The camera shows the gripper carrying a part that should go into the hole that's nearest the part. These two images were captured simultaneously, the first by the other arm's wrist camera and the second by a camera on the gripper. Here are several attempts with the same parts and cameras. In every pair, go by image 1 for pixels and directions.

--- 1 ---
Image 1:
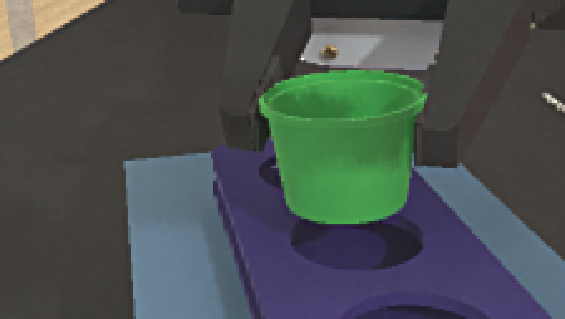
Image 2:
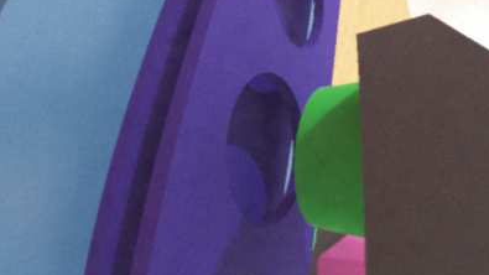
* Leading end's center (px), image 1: (345, 197)

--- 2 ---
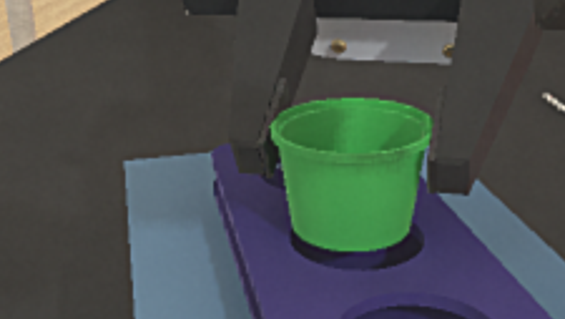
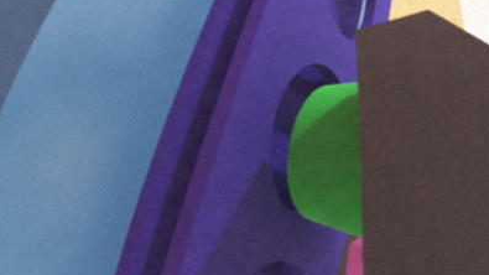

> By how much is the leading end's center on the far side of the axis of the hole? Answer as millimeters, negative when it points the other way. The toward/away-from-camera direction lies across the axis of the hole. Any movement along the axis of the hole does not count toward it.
+2
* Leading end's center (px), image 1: (350, 223)

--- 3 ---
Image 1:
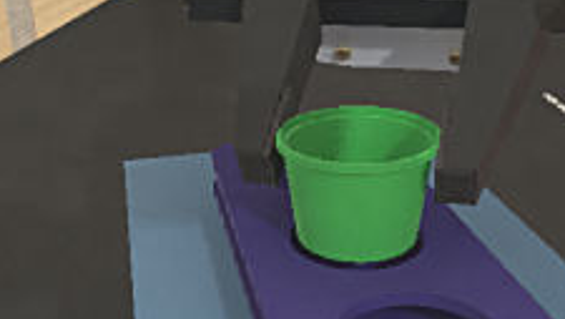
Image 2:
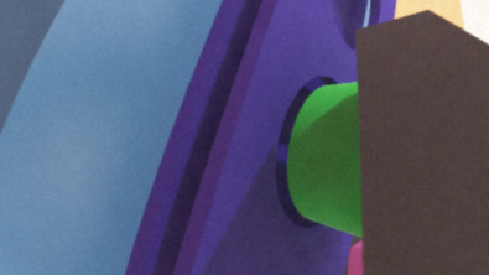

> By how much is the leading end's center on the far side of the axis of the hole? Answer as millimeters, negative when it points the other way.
0
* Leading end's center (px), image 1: (356, 232)
